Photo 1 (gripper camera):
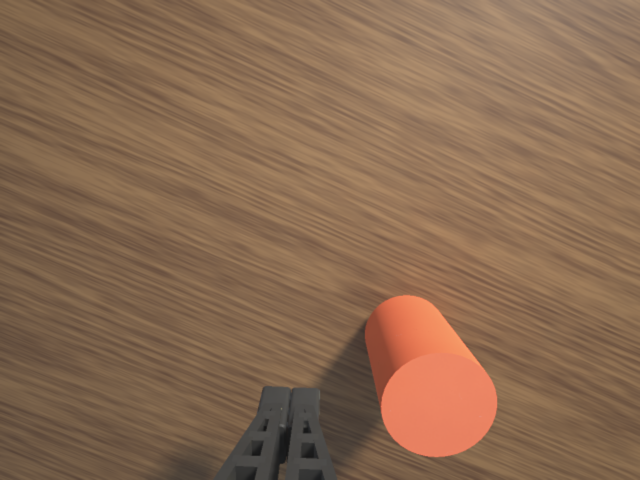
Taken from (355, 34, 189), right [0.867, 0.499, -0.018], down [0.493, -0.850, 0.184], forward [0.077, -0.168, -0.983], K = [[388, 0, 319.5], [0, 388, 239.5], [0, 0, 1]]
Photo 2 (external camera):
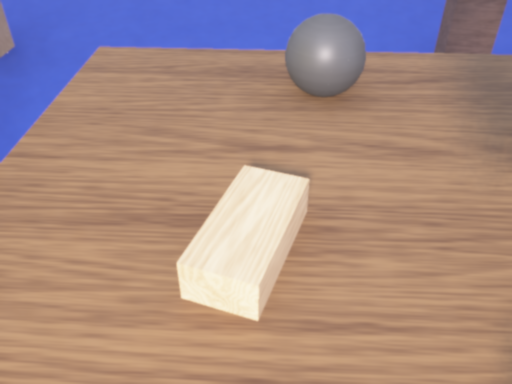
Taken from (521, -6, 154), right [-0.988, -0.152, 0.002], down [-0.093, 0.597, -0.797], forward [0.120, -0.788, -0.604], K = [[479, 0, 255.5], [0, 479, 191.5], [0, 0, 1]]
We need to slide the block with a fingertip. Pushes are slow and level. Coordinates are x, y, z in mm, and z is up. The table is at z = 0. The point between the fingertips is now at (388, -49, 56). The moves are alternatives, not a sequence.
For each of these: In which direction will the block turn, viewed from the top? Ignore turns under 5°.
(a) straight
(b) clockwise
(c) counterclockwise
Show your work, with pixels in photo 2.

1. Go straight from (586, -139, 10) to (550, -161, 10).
Center of mass: (250, 233)
Path: (148, 261) to (243, 236)
The line of the push goes through the center of mass.
The fingertip meets that side 42° from head-on, so it slides along it, and the force ends up right of the center of mass.
That turns it counterclockwise.
Answer: c

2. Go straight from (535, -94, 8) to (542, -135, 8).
Center of mass: (250, 233)
Path: (254, 377) to (252, 283)
Looking along the push, its line passes 1 mm right of the center of mass.
That leaves almost no lever to turn it.
Answer: a

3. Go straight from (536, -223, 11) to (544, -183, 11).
Center of mass: (250, 233)
Path: (289, 159) to (264, 203)
Looking along the push, its line passes 1 mm right of the center of mass.
That leaves almost no lever to turn it.
Answer: a
